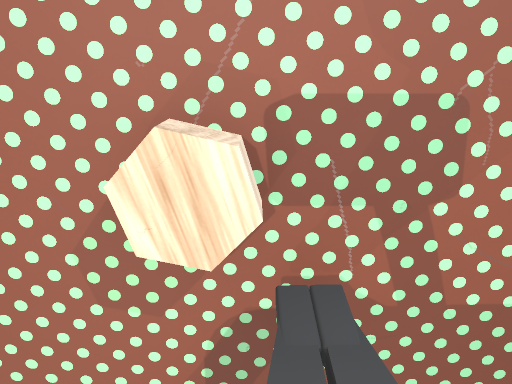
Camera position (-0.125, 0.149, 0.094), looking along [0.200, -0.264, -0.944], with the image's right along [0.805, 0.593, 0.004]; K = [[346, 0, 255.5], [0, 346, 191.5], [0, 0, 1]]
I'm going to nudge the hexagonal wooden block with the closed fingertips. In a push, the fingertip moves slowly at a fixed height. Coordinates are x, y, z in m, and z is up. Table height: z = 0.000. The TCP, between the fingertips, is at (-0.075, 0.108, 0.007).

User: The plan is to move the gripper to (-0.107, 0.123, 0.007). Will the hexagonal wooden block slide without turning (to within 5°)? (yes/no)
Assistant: no

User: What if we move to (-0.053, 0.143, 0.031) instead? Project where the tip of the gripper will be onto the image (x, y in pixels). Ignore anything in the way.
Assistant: (505, 299)

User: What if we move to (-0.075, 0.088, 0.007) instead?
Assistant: (266, 336)

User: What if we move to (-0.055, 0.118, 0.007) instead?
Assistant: (380, 303)
